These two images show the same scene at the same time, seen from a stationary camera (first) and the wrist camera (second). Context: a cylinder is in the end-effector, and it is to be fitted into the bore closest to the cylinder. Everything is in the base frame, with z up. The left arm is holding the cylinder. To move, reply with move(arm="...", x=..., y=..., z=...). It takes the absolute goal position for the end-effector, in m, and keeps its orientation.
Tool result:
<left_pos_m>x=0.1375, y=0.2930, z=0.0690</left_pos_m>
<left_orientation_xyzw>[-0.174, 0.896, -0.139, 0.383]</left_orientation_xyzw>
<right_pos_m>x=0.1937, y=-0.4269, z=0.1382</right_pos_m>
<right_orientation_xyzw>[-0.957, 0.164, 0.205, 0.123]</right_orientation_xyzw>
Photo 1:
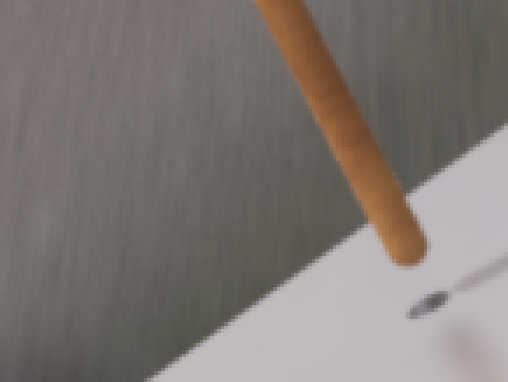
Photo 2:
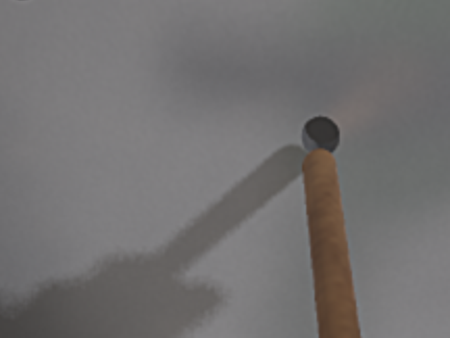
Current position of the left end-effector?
x=0.1375, y=0.2930, z=0.0690
